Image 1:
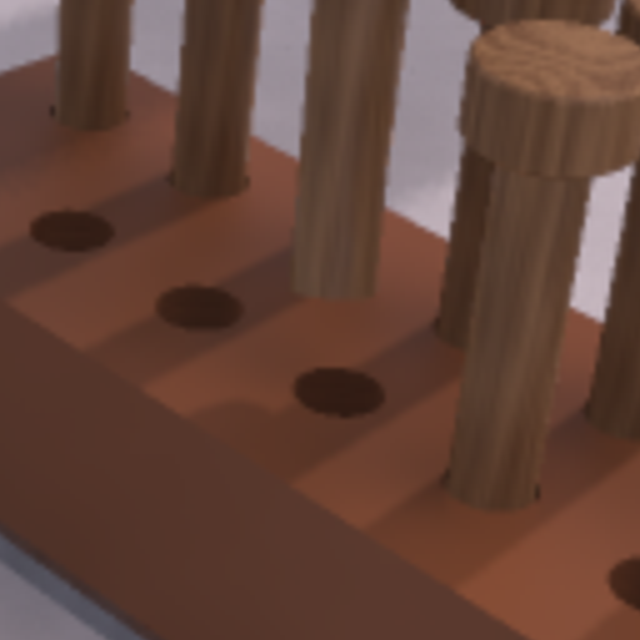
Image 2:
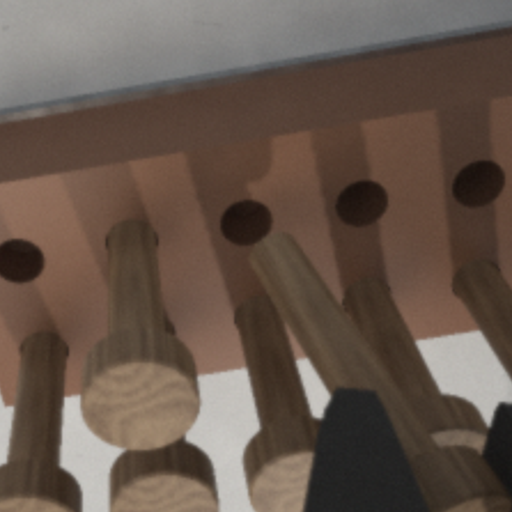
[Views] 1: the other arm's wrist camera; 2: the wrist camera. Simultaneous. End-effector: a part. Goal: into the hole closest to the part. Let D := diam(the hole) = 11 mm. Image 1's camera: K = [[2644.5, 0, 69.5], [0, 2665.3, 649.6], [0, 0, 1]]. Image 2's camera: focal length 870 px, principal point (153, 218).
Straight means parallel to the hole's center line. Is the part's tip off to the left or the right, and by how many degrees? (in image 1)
The right, 2°

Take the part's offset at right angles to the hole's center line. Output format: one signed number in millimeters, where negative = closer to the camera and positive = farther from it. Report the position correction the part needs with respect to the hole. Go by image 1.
-3.0

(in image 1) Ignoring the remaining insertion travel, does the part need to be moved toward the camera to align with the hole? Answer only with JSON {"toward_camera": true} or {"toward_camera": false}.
{"toward_camera": true}

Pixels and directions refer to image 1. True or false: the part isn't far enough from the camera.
False

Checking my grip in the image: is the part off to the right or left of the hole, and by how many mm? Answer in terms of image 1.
Left, 2.2 mm

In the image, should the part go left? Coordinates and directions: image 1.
No

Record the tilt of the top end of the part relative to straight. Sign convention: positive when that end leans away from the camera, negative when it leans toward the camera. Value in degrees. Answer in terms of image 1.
18°

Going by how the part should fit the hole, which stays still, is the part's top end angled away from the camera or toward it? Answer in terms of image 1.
The top end is angled 18 degrees away from the camera.

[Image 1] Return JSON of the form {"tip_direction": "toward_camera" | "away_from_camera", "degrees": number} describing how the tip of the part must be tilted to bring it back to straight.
{"tip_direction": "away_from_camera", "degrees": 18}
